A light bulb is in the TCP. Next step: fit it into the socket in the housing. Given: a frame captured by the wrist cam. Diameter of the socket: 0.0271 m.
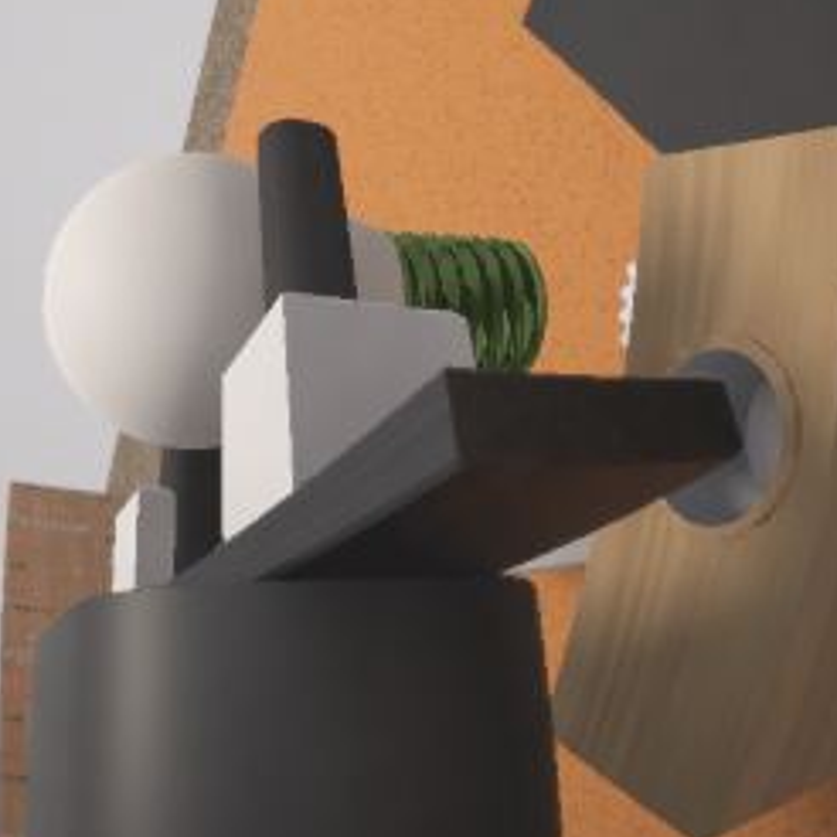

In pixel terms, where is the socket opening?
(712, 438)
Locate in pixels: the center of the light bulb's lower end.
(508, 312)
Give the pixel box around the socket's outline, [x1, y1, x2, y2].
[651, 349, 781, 526]
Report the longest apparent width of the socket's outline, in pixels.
178 px
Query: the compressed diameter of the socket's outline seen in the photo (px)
129 px
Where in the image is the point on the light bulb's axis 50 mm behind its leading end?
(219, 302)
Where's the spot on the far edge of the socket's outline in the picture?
(651, 432)
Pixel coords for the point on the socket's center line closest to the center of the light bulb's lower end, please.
(622, 442)
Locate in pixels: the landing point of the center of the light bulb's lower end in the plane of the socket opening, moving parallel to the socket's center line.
(594, 321)
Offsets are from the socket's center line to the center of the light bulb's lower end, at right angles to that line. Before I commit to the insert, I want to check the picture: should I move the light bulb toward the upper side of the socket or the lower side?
Move it toward the lower side in the picture.
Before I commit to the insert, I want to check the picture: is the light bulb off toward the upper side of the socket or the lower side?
It's off toward the upper side in the picture.
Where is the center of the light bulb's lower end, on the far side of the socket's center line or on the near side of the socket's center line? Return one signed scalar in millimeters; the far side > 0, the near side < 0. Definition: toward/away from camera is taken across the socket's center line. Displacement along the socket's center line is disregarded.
30.9
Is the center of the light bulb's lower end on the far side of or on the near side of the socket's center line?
far side
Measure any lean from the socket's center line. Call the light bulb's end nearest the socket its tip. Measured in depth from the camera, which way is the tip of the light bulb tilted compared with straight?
Toward the camera
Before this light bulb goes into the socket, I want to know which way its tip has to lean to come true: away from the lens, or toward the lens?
Away from the lens
